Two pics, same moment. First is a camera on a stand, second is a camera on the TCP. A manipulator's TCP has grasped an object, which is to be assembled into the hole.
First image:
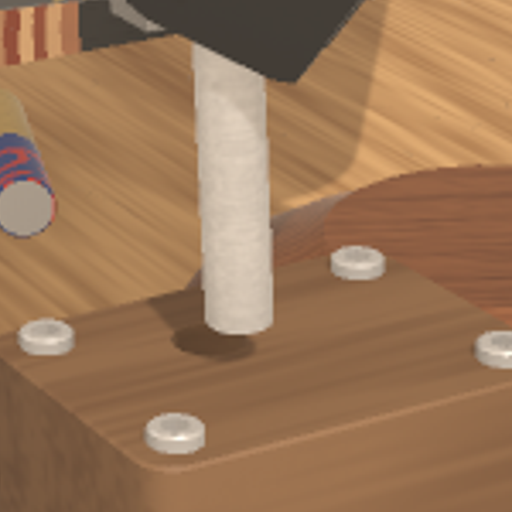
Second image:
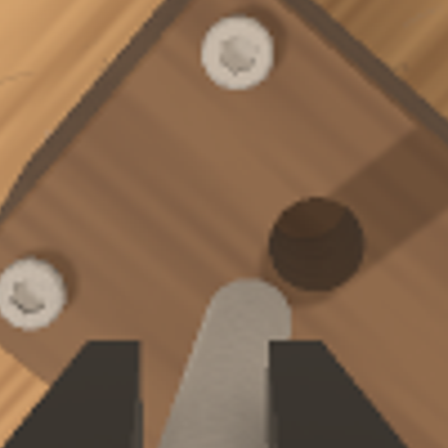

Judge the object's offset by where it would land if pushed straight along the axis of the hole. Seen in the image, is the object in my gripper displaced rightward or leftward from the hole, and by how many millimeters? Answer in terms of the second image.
Leftward, 6 mm

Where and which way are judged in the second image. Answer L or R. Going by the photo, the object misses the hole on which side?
L

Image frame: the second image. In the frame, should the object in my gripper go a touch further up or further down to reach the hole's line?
up

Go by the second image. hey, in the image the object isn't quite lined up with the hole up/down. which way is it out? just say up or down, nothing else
down

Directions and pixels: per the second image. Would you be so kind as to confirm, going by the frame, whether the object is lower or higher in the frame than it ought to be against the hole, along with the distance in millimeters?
Lower, 5 mm

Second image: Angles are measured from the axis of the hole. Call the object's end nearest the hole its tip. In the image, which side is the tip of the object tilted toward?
Right
